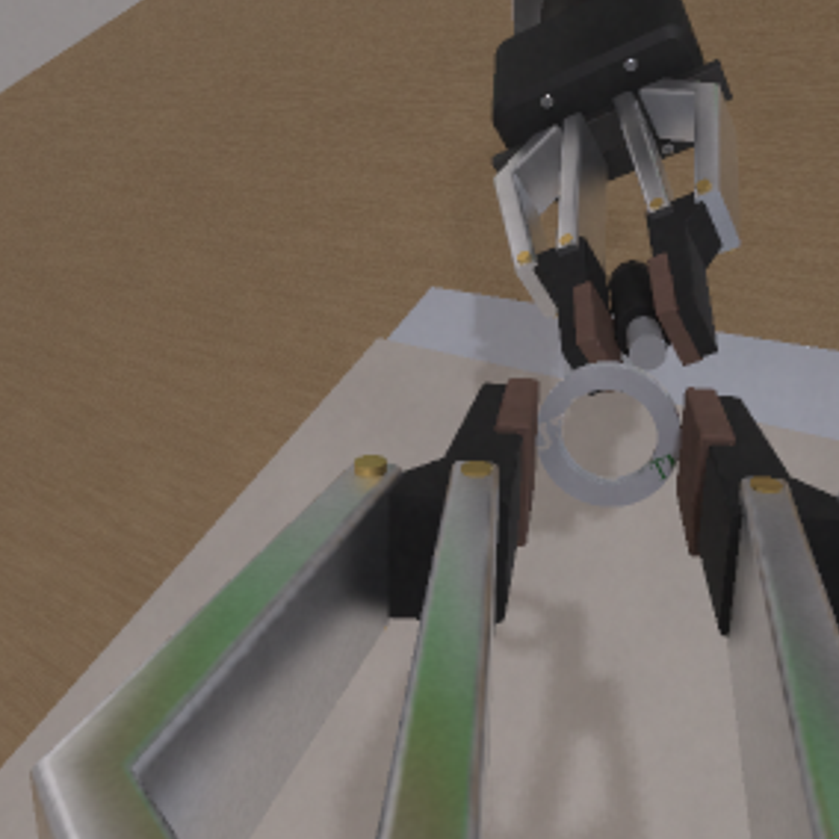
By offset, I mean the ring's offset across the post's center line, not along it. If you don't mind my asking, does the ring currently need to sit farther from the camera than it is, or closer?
farther

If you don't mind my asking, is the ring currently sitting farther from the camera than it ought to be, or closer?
closer

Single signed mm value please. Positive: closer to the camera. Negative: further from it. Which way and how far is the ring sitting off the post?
4.5

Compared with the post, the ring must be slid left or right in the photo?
Right
